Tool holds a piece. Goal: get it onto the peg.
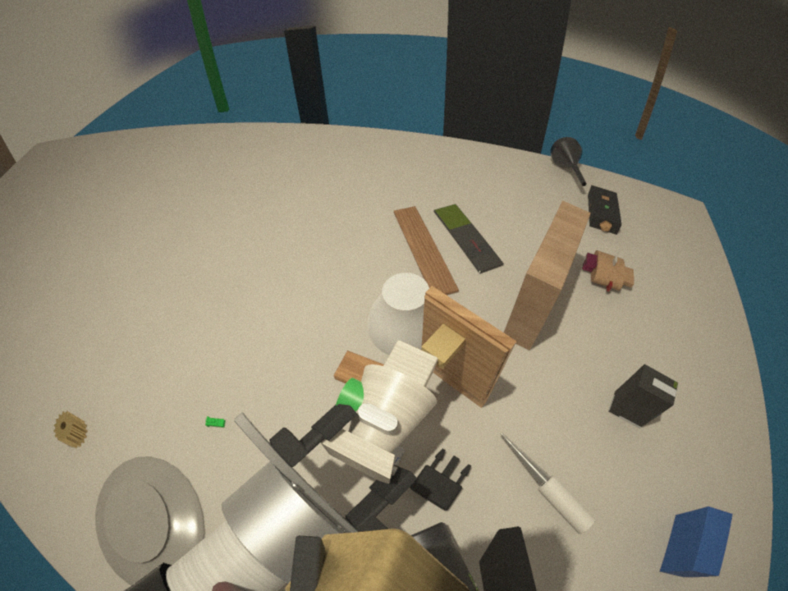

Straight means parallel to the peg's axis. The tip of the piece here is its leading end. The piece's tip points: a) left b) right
a
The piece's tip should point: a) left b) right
b
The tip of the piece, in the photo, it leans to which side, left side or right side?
left
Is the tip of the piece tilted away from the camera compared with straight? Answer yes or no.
yes
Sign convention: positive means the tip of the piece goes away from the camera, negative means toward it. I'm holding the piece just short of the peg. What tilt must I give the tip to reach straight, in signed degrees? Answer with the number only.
-4
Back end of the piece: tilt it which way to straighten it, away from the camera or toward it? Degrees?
Away from the camera, 4°
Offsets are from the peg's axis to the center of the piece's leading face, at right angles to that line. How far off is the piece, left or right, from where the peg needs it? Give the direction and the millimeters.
8.3 mm left
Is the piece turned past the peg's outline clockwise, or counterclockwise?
clockwise
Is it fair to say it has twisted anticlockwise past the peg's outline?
No
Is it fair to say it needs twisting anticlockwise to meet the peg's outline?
Yes
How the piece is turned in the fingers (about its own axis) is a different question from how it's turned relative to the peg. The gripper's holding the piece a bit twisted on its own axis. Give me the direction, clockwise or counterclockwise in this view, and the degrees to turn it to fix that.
Clockwise, 30°
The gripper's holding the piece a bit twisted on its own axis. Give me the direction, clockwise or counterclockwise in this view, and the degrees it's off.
Counterclockwise, 30°
